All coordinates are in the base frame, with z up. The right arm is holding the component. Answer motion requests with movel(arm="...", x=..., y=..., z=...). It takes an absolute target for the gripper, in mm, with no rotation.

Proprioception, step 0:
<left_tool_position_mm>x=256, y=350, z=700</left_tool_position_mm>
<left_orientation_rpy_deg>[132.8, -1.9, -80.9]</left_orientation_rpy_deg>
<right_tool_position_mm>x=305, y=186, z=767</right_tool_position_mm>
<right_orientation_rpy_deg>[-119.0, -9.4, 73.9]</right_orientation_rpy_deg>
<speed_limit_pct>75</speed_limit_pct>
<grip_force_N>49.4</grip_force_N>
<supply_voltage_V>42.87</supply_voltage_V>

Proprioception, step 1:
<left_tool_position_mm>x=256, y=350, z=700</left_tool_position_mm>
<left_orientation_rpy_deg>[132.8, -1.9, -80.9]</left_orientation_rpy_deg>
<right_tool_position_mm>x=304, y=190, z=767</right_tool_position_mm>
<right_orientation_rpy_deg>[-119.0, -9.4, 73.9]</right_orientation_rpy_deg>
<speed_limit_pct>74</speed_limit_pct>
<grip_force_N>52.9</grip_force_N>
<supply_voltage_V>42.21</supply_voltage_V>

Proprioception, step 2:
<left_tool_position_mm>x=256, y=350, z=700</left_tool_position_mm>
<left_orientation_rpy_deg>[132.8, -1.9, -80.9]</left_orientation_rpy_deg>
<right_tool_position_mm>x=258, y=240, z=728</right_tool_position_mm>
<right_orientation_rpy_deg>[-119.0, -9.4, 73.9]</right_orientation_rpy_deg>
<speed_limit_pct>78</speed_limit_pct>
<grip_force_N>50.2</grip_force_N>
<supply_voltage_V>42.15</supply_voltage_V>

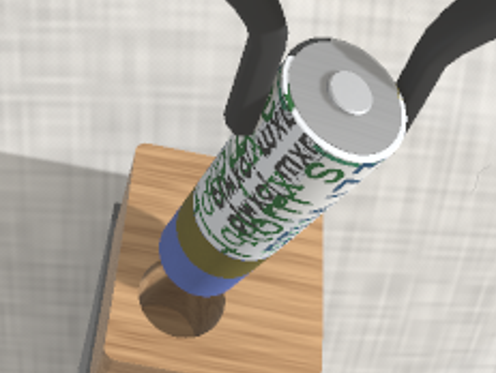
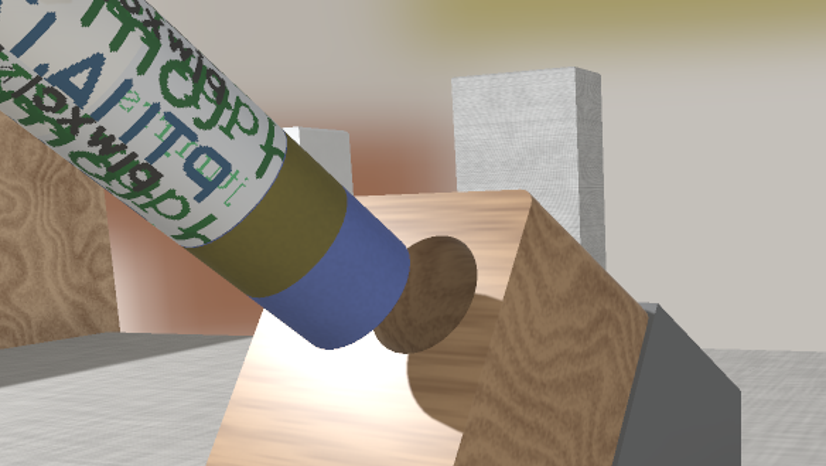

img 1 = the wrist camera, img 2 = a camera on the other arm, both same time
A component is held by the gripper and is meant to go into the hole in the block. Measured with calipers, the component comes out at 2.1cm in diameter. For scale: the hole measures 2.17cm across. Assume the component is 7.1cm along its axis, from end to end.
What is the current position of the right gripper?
x=258, y=240, z=728
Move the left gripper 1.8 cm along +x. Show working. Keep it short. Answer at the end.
Now at x=256, y=350, z=700
Move by x=18, y=0, z=0
x: 256 + 18 = 274
y: 350 + 0 = 350
z: 700 + 0 = 700
Answer: movel(arm="left", x=274, y=350, z=700)
